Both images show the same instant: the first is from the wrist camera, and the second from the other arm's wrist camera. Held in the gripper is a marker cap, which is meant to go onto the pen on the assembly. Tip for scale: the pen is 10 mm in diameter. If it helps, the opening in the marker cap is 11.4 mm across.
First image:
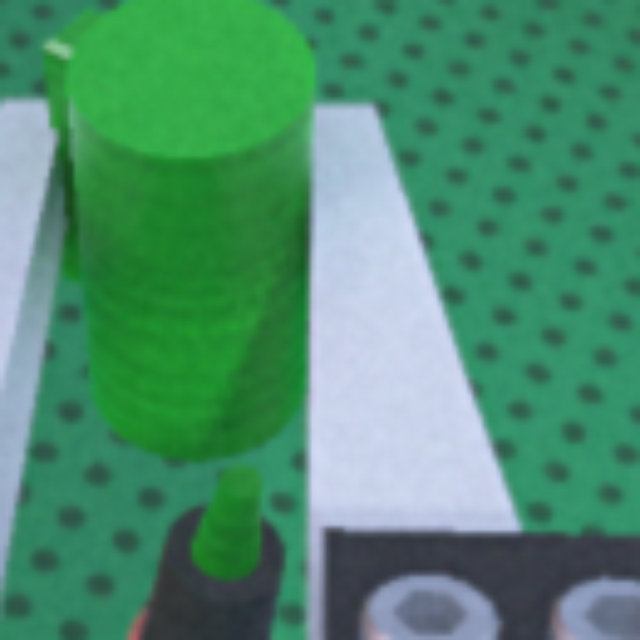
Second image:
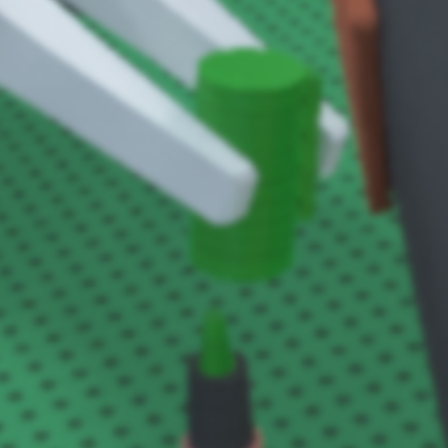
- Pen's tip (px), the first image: [242, 480]
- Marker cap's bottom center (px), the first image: [198, 378]
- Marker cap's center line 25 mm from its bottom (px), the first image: [192, 113]
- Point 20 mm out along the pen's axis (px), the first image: [285, 293]
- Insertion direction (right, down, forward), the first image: [-0.14, 0.68, 0.72]
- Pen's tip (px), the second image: [213, 315]
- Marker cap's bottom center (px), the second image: [241, 257]
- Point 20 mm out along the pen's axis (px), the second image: [205, 193]
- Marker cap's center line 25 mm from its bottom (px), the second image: [249, 91]
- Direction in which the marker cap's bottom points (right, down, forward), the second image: [-0.05, 0.94, 0.32]
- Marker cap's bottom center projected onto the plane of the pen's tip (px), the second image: [243, 306]
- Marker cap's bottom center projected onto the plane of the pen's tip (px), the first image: [184, 452]
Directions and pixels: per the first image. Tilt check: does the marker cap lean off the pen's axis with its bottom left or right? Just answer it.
Right
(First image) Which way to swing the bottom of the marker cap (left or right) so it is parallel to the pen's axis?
Left
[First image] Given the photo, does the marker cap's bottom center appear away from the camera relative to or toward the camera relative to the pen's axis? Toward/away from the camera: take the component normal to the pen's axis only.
Away
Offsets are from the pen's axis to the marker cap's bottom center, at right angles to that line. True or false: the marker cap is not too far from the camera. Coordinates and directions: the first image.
False
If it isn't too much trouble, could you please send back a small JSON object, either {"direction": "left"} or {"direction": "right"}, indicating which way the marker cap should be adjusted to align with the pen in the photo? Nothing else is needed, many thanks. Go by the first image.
{"direction": "right"}
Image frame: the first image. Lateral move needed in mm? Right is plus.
4.4 mm
